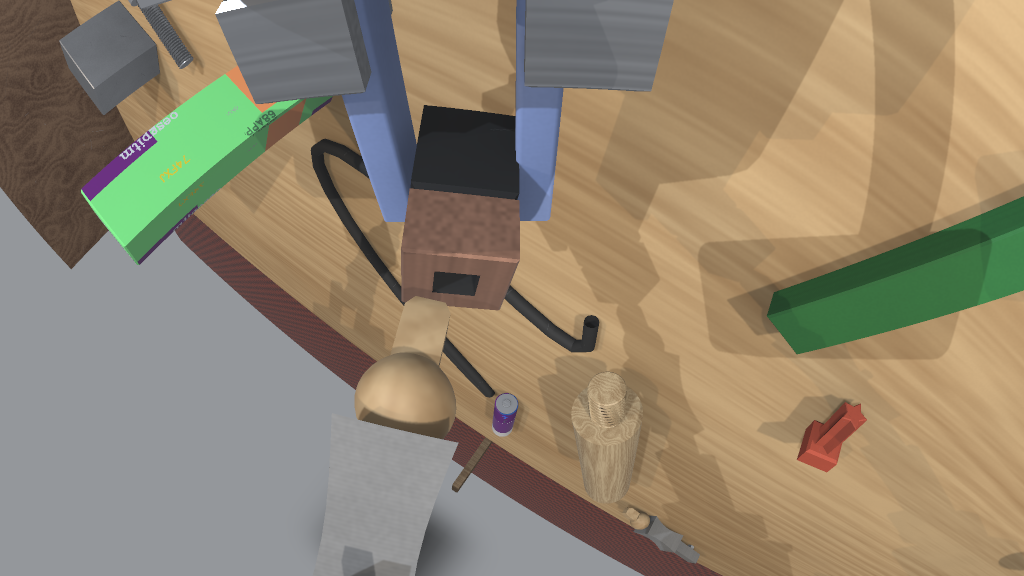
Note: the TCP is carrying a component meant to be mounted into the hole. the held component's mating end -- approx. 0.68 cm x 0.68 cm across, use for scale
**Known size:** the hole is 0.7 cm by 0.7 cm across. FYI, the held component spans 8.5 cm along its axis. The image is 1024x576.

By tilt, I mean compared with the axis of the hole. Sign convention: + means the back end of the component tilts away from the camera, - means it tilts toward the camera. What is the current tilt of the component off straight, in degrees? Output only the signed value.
-5
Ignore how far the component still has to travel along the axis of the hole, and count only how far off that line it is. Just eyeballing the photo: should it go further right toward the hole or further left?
It should go further right.
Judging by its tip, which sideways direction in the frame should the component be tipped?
Left
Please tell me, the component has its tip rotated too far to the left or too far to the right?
Too far to the right.
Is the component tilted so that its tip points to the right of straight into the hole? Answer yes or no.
yes
